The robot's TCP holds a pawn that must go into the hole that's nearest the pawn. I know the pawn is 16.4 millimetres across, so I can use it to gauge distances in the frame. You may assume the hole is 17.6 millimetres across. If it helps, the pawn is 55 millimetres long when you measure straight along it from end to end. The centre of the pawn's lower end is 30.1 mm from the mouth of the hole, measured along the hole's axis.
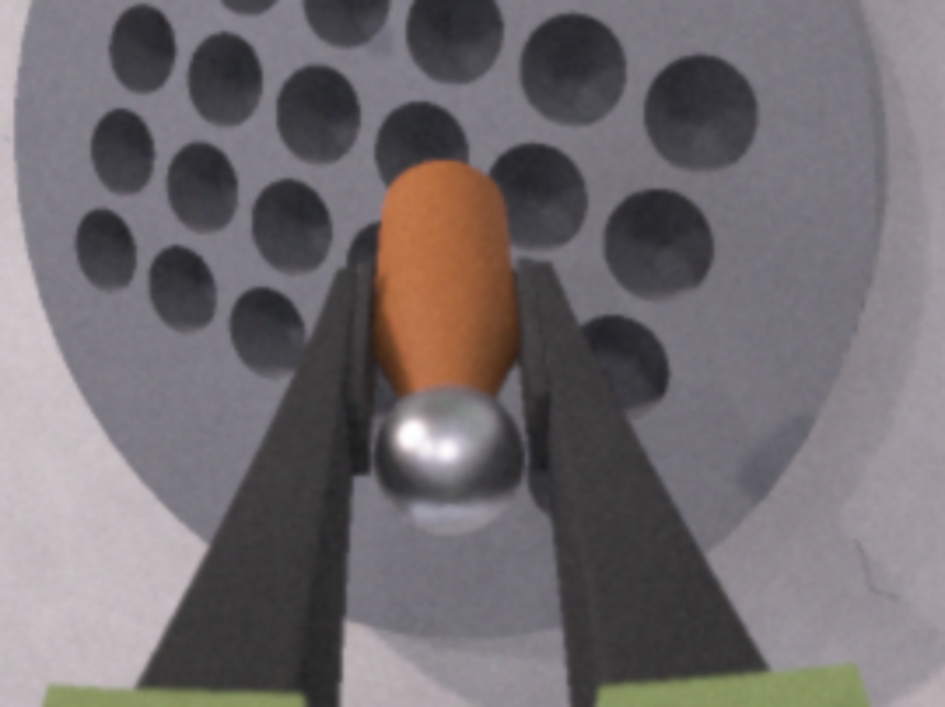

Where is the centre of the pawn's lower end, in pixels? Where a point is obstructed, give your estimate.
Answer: [443, 213]

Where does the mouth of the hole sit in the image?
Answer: [534, 198]

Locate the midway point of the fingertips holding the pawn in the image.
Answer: [445, 297]

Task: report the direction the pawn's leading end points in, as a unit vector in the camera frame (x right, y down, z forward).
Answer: [-0.01, -0.51, 0.86]

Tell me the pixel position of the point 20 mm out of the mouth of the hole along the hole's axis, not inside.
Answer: [482, 216]

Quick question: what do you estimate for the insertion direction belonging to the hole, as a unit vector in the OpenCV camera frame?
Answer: [0.45, -0.15, 0.88]

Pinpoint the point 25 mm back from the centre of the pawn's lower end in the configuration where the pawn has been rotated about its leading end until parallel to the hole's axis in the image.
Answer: [345, 244]

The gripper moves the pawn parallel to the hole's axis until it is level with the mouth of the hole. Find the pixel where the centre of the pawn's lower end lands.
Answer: [529, 187]

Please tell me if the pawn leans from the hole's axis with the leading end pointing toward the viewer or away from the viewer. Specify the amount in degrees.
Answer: 18.3° away

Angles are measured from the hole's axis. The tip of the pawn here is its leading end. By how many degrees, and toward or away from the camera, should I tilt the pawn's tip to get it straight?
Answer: 18.3 degrees, toward the camera.

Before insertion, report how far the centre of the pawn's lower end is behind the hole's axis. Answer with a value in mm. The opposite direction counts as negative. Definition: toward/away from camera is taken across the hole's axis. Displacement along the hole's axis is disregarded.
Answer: 0.4

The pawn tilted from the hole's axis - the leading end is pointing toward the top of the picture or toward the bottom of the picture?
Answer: Up
